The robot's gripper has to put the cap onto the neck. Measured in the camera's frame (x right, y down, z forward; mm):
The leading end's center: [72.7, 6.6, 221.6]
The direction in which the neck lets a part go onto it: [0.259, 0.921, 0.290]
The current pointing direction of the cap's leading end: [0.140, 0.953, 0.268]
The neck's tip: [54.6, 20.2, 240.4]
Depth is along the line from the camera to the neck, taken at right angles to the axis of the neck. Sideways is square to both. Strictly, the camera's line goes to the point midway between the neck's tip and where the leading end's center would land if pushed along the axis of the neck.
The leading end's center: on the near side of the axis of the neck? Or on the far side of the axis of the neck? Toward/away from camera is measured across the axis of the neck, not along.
near side

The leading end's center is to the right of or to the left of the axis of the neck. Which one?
right

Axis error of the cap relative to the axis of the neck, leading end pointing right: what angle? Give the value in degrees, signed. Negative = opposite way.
-7

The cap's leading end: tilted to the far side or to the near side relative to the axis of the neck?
near side
